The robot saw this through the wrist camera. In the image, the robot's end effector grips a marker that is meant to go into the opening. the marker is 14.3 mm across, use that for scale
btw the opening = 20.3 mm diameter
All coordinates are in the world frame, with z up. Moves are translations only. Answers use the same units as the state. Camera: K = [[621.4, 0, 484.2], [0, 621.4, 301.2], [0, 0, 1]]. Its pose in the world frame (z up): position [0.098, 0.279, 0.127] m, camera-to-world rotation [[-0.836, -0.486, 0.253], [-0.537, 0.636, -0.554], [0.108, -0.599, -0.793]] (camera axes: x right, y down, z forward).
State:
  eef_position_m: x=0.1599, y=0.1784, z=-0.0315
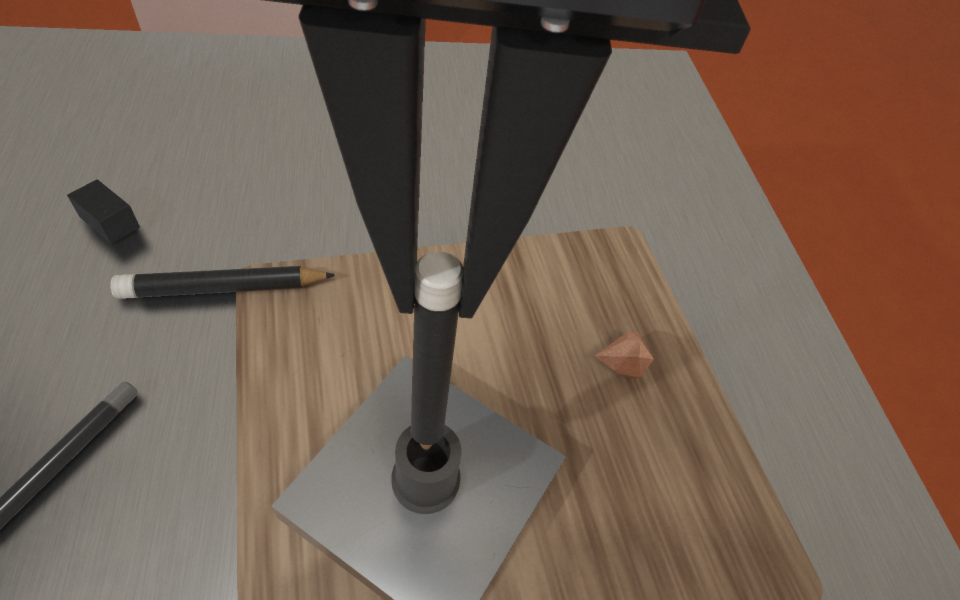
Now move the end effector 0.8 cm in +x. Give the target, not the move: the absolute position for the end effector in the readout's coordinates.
x=0.1679, y=0.1784, z=-0.0315
